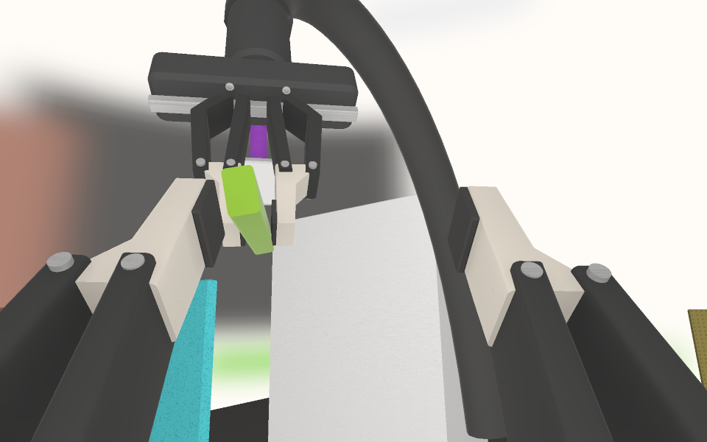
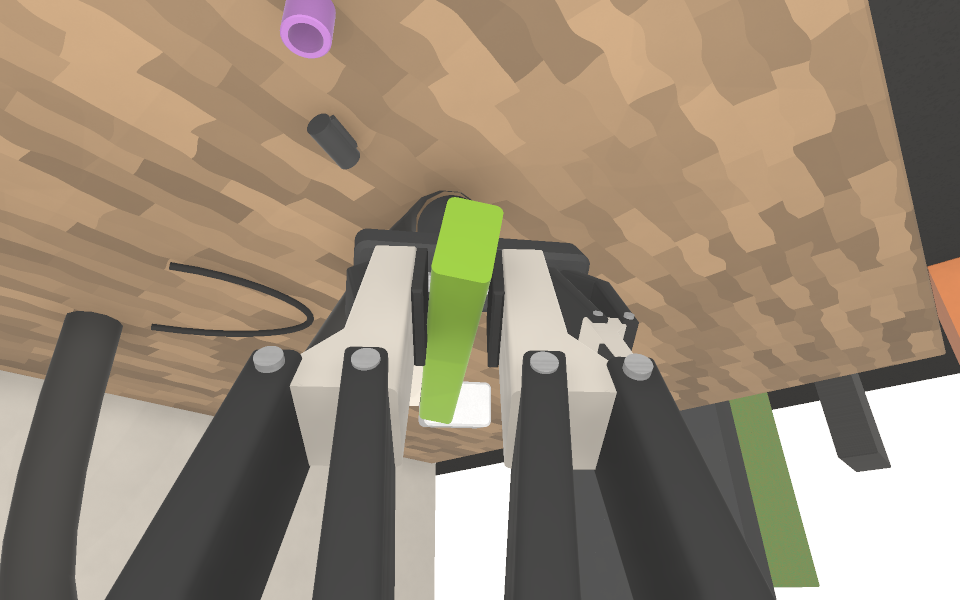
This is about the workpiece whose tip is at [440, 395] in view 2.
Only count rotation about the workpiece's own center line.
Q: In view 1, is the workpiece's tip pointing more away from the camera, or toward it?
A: Toward
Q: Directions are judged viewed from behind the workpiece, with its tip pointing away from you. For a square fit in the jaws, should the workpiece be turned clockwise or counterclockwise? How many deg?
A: Counterclockwise, 9°
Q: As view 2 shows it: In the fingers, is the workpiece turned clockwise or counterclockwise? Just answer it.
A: Clockwise
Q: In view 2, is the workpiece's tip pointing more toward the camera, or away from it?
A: Away
